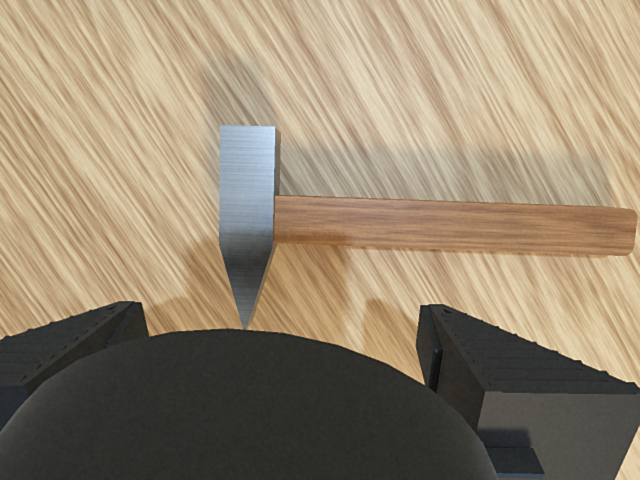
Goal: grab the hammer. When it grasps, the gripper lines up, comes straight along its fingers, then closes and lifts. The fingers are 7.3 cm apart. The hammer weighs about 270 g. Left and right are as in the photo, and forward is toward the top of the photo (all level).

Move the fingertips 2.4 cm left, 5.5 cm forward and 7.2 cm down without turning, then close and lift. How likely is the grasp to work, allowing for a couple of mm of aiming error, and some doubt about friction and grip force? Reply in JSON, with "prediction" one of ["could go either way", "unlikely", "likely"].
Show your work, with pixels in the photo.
Open fingertips: (153, 140) and (329, 140)
Their height above the table: 1.3 cm
Way in: clear.
The fingers overlap it by 1.2 cm from their tips.
Width at the pads: 2.1 cm
Once gripped, the pads press on it head-on.
Weight: about 270 g
Center of mass: (271, 212)
The pads can hold that.
Answer: {"prediction": "likely"}
